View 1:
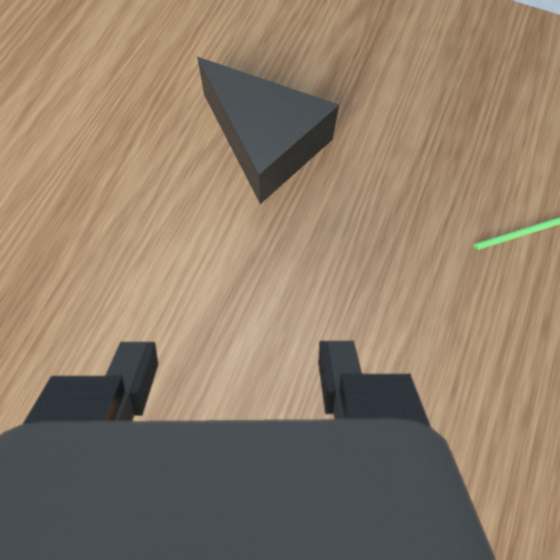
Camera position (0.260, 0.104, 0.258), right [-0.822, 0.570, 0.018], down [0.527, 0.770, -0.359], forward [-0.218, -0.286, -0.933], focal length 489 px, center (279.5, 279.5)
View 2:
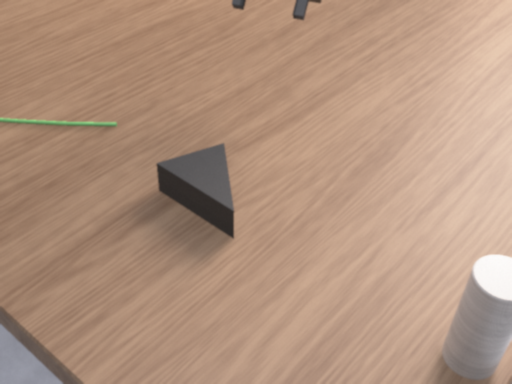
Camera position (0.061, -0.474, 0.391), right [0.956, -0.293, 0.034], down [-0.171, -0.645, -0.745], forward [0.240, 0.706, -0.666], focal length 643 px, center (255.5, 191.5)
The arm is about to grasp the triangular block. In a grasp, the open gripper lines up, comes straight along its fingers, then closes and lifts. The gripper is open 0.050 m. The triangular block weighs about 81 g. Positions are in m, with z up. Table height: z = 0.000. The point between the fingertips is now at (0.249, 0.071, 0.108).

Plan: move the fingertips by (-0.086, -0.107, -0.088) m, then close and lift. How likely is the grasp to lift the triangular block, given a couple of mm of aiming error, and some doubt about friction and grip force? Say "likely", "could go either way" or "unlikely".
could go either way

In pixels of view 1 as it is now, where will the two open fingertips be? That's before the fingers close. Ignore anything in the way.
(227, 152) and (314, 152)
